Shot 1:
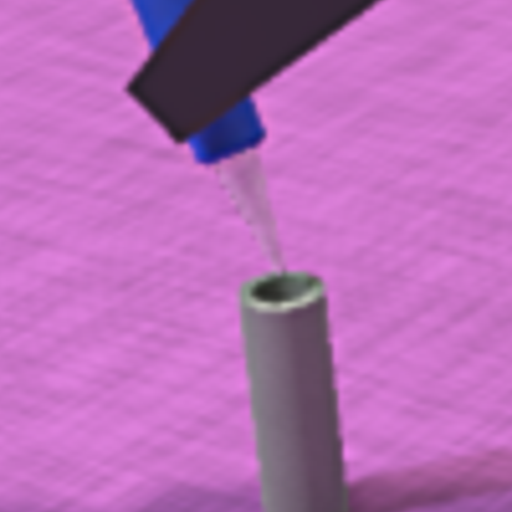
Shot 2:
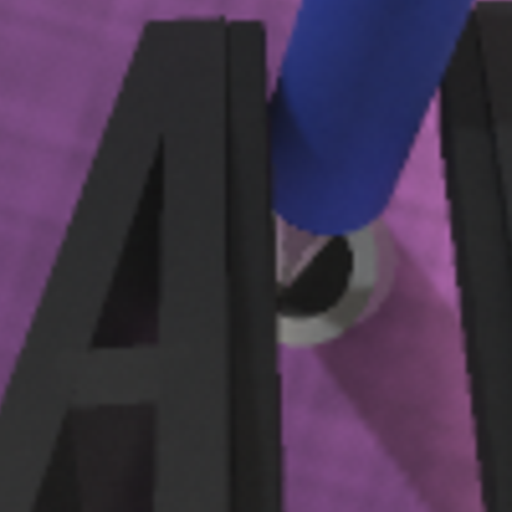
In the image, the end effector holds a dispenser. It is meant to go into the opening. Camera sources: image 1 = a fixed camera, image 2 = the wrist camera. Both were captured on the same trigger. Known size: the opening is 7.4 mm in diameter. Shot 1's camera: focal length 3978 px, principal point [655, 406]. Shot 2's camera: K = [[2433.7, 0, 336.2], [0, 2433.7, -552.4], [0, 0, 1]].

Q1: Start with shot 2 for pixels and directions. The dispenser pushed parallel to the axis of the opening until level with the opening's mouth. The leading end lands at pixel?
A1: [288, 275]
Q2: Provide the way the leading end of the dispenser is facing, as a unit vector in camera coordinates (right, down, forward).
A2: [-0.17, 0.67, 0.73]
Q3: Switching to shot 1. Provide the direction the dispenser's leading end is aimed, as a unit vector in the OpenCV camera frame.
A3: [0.37, 0.93, 0.10]
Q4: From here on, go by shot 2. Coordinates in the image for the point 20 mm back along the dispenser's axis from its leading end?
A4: [334, 141]
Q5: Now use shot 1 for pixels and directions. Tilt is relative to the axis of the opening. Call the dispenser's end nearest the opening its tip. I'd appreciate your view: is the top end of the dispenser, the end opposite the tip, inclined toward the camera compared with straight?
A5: No
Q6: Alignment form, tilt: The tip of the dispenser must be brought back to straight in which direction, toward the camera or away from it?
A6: The tip must be brought back 24° away from the camera.
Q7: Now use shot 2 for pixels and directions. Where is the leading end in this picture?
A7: [285, 276]
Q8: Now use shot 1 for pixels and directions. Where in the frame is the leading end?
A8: [282, 275]
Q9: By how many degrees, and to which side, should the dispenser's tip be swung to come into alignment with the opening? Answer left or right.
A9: 15 degrees, left
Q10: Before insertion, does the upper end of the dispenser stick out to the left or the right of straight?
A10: left
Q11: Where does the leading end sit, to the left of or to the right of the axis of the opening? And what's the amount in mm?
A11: 0.4 mm right
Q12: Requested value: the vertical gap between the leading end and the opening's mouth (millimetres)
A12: 2.5
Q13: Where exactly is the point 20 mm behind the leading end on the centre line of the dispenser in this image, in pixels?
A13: [220, 121]
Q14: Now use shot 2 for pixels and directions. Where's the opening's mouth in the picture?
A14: [299, 263]
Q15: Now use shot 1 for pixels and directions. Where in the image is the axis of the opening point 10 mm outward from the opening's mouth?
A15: [272, 215]
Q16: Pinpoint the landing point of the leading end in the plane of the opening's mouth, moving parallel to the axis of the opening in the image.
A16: [284, 293]
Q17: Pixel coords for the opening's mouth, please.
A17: [281, 290]
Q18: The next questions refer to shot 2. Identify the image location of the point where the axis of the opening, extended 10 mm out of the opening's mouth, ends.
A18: [287, 264]
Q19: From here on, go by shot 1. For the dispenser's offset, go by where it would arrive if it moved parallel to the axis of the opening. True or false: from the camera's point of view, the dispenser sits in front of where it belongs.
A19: True
